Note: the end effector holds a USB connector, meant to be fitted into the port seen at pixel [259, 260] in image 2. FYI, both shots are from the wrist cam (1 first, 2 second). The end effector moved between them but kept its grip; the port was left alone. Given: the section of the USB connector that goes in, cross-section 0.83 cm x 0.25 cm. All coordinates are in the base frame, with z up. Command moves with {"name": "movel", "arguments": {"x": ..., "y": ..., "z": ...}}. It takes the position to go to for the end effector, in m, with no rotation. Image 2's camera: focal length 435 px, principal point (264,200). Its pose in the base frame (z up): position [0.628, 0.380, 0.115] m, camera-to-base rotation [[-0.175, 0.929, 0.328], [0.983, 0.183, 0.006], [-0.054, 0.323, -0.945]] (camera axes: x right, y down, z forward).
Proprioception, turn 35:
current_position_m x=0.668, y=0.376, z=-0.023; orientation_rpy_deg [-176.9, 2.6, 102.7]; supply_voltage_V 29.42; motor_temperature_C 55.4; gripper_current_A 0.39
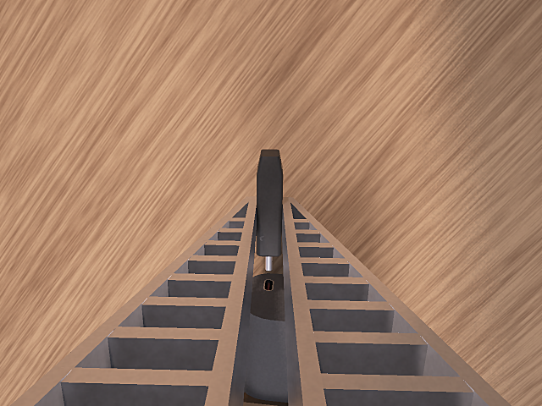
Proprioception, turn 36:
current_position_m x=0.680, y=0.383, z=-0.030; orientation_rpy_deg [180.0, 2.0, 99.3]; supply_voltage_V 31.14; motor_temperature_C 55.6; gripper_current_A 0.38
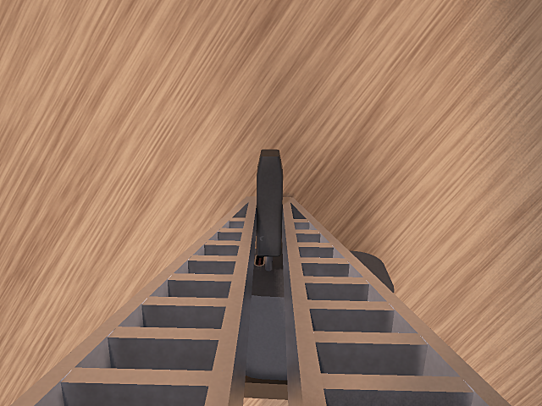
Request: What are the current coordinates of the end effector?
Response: x=0.680, y=0.383, z=-0.030

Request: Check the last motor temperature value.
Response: 55.6 C

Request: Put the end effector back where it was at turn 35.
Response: {"name": "movel", "arguments": {"x": 0.668, "y": 0.376, "z": -0.023}}
